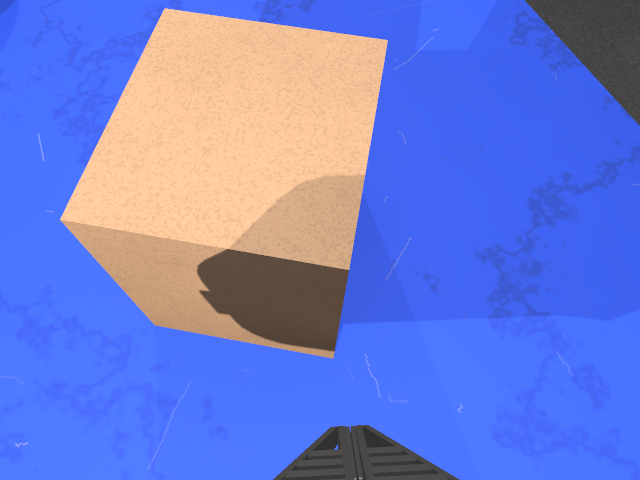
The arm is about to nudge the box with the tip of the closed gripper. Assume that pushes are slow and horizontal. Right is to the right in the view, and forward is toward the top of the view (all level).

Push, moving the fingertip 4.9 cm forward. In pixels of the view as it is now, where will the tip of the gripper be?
(346, 245)

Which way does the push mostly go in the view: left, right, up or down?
up

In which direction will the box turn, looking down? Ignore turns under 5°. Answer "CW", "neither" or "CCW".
CCW
